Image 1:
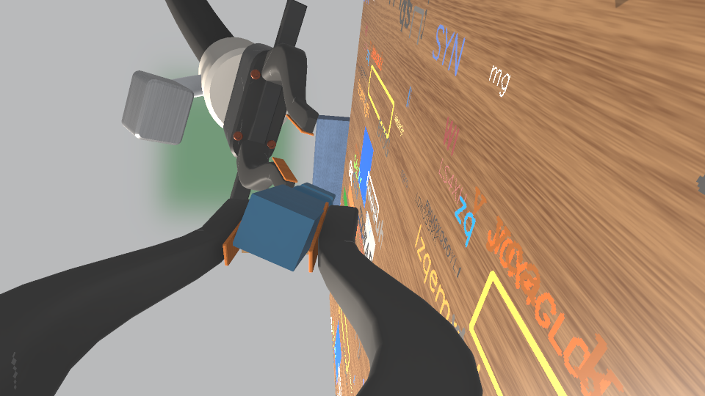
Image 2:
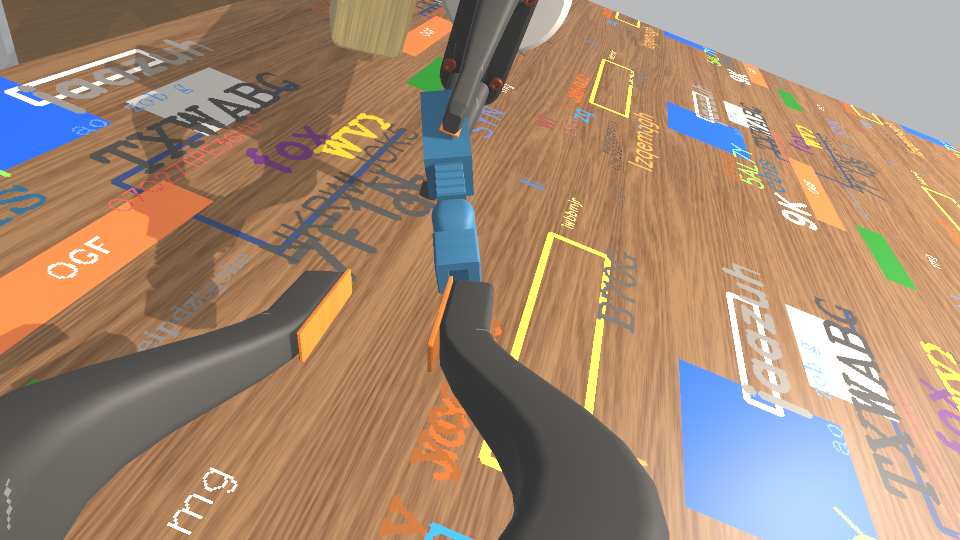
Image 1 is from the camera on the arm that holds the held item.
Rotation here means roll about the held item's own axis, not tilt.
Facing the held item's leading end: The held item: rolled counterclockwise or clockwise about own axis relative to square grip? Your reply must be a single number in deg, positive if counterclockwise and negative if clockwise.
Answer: 19

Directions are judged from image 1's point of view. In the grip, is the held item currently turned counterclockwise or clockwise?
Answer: Clockwise

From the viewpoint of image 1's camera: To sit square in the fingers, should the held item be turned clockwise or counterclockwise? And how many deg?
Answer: Counterclockwise, 19°
